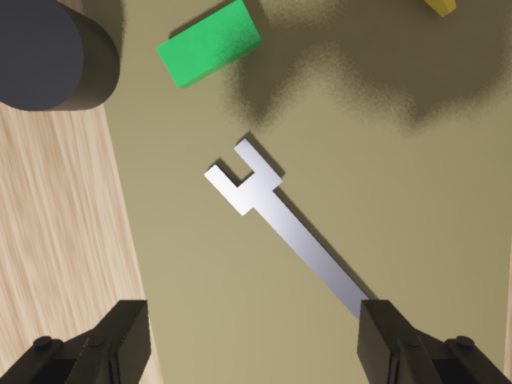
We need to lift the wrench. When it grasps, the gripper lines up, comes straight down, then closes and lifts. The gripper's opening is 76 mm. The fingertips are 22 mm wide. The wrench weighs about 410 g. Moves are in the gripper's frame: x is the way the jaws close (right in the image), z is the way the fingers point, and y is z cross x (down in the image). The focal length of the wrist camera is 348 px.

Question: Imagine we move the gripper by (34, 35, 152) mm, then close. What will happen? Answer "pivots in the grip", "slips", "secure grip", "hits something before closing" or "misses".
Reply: secure grip
